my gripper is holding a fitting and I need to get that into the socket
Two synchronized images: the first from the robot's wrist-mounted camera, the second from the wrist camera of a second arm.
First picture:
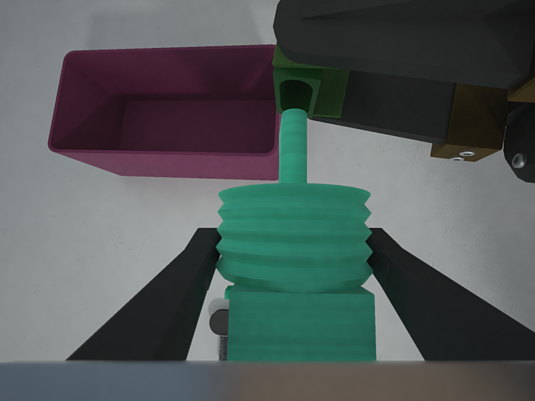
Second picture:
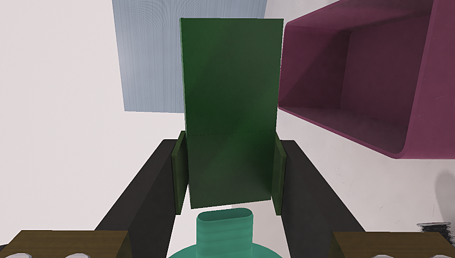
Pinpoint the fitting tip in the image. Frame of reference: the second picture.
(225, 214)

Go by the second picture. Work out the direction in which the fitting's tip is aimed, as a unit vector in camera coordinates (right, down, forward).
[0.02, -0.98, -0.18]

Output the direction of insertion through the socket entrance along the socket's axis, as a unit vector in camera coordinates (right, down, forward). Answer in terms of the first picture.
[0.19, -0.98, 0.05]

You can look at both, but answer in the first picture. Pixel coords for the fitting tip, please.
(292, 123)

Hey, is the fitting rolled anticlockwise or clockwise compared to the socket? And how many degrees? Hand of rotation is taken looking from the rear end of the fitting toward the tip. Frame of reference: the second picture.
4.4 degrees clockwise

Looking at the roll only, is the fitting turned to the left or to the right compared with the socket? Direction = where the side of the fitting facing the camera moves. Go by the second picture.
right

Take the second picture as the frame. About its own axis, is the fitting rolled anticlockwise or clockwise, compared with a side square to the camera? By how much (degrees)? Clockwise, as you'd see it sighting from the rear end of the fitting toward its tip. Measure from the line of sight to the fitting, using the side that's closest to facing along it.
15.6 degrees clockwise

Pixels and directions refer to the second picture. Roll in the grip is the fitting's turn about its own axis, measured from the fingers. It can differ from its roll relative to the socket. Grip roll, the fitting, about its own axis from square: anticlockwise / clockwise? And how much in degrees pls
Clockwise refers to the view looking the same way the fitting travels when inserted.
0.0 degrees

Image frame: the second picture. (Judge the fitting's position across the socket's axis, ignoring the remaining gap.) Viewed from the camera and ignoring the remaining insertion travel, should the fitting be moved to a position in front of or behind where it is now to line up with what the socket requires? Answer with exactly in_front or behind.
behind

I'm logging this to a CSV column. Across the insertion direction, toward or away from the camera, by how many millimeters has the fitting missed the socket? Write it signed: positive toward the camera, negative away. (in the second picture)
0.7

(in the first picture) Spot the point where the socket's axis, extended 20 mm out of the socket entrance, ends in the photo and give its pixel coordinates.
(285, 153)

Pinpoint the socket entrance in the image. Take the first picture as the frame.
(295, 99)

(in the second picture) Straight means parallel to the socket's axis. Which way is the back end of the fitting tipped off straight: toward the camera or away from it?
The back end is tipped toward the camera.

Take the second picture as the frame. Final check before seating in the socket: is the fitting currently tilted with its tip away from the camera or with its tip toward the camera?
It is tilted with its tip 10.4° away from the camera.

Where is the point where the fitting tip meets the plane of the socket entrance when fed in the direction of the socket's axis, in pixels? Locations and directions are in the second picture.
(225, 194)

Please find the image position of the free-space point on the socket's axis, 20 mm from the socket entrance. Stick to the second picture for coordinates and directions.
(227, 234)

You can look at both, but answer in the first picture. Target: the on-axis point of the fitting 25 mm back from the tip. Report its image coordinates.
(291, 192)

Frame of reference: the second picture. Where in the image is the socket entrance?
(228, 193)

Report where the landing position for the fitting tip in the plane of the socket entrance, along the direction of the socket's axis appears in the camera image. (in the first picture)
(296, 98)

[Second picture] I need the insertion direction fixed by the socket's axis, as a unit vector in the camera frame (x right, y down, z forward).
[0.00, -0.93, -0.36]
